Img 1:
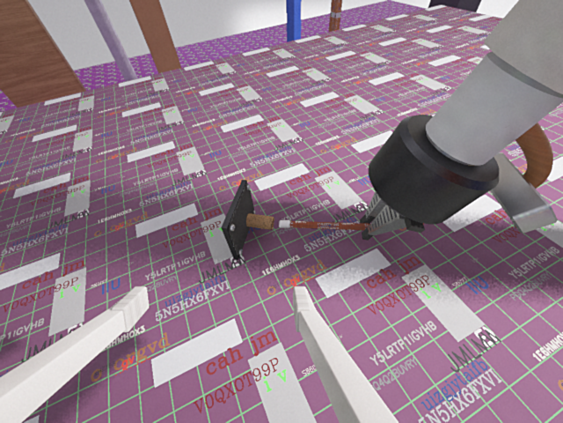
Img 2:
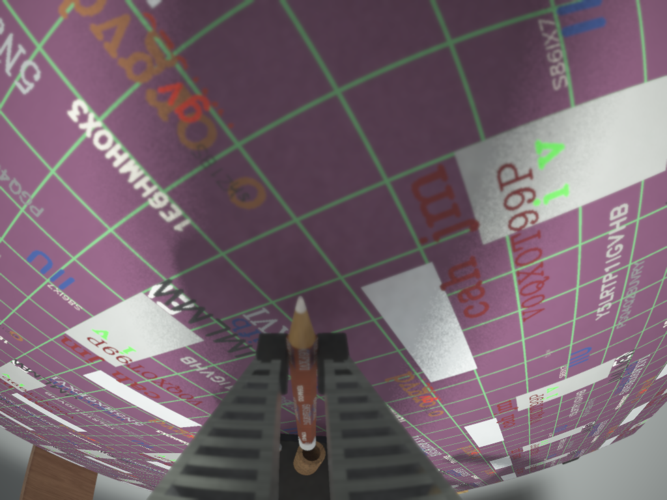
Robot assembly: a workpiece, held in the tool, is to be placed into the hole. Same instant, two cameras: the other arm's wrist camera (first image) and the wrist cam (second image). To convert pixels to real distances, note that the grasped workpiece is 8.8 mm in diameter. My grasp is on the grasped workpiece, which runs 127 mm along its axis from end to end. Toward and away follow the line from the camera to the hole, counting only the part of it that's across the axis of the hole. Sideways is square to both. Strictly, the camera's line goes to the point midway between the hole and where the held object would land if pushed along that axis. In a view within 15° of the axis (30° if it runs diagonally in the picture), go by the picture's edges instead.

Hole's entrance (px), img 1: (272, 223)
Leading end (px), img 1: (279, 223)
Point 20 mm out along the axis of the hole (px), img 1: (289, 225)
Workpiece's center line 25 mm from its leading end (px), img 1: (300, 224)
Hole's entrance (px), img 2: (311, 452)
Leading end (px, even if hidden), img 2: (307, 443)
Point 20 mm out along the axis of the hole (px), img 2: (316, 443)
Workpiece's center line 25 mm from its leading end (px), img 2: (306, 429)
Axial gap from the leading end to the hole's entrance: 7.1 mm
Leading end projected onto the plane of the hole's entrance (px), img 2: (306, 446)
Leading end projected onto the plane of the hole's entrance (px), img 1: (273, 223)
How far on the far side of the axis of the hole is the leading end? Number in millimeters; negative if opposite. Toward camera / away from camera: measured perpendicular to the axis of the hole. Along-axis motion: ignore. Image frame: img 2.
2.1
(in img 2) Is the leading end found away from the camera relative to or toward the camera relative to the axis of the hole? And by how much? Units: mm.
2.1 mm away
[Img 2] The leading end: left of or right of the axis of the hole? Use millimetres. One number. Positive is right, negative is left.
-4.1
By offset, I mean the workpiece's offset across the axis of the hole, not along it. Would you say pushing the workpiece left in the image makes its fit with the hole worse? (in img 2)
Yes
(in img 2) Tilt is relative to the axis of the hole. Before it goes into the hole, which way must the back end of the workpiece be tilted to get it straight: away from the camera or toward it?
The back end must be tilted 3° away from the camera.
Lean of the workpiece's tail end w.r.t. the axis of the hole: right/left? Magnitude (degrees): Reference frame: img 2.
6° left
